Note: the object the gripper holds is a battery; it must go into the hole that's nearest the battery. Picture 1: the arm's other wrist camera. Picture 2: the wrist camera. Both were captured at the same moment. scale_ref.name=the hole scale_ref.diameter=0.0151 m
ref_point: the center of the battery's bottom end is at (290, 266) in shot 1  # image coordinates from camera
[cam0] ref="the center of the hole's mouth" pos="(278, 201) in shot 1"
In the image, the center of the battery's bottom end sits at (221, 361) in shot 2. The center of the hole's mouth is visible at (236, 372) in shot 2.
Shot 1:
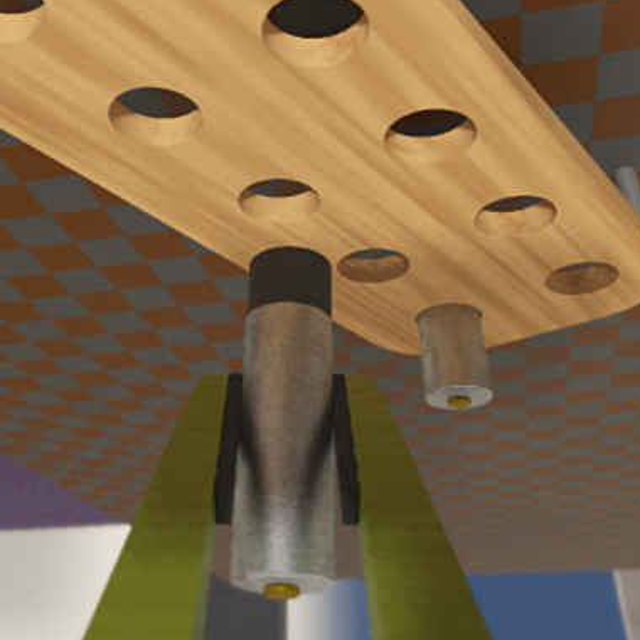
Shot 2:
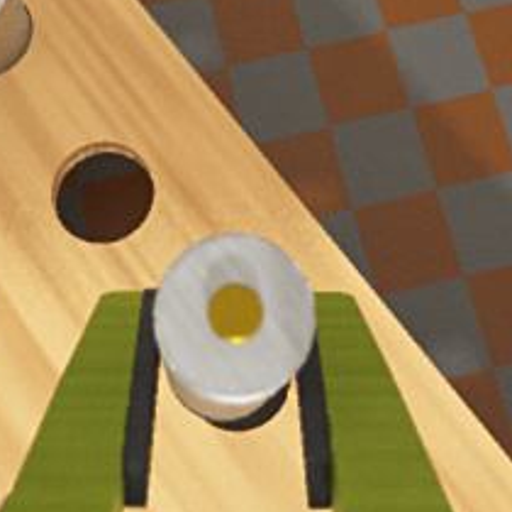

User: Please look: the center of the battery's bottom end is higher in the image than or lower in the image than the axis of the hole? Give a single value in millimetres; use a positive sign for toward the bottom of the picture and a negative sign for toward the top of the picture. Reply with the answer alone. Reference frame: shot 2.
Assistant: 0.0
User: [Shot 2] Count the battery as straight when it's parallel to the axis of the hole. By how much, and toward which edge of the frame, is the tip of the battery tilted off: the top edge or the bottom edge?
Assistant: 2° toward the top edge
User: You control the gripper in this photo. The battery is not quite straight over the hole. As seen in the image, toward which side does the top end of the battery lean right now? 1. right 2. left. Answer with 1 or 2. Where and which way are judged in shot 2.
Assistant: 1
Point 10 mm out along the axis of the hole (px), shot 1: (278, 249)
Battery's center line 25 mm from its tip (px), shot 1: (286, 407)
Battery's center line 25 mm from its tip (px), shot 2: (227, 342)
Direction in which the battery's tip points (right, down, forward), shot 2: [-0.01, 0.39, 0.92]
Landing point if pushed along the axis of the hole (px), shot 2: (221, 373)
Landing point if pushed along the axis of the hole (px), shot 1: (290, 201)
